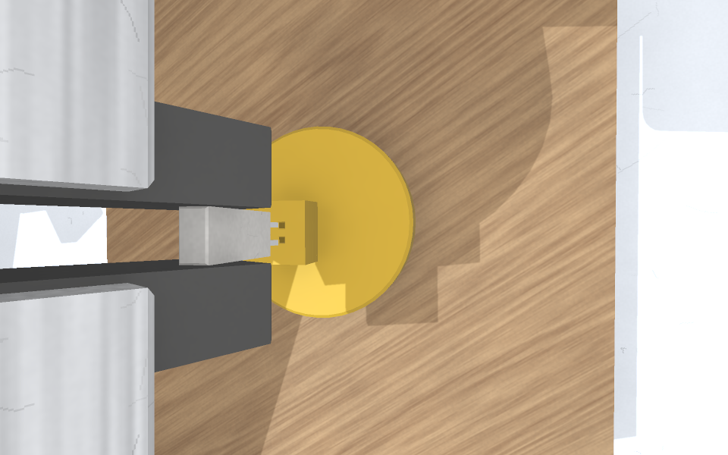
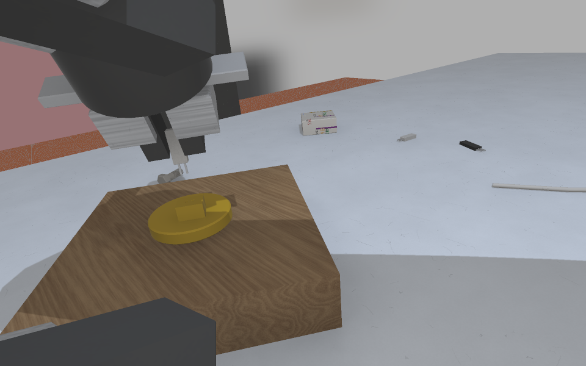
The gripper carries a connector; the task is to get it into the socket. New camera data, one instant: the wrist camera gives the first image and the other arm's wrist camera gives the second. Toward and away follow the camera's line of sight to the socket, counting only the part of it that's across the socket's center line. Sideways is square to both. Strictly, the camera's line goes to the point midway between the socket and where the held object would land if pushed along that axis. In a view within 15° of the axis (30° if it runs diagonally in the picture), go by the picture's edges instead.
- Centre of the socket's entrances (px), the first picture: [281, 232]
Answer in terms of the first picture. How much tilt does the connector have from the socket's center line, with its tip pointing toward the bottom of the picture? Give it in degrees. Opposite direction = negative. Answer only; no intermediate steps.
1
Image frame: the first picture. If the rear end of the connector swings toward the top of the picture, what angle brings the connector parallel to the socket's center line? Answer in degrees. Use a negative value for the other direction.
-1
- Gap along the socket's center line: 15.4 mm
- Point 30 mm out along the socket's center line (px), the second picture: [177, 153]
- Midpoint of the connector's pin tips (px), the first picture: [275, 233]
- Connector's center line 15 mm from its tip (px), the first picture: [237, 234]
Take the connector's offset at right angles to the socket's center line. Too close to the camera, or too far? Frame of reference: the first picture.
Too close.
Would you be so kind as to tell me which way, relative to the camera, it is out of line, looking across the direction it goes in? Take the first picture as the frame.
Toward the camera
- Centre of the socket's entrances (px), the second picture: [189, 201]
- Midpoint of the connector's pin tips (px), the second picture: [184, 173]
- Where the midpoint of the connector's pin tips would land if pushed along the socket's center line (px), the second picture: [190, 197]
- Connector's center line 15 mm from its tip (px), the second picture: [177, 149]
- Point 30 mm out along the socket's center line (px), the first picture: [207, 237]
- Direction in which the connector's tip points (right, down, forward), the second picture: [0.11, 0.91, 0.40]
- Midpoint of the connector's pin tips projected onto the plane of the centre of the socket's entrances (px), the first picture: [303, 231]
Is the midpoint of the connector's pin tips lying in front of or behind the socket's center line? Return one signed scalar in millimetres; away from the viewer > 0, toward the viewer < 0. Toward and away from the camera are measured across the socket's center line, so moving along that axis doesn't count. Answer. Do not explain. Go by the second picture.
5.5
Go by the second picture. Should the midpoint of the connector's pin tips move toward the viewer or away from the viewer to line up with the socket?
Toward
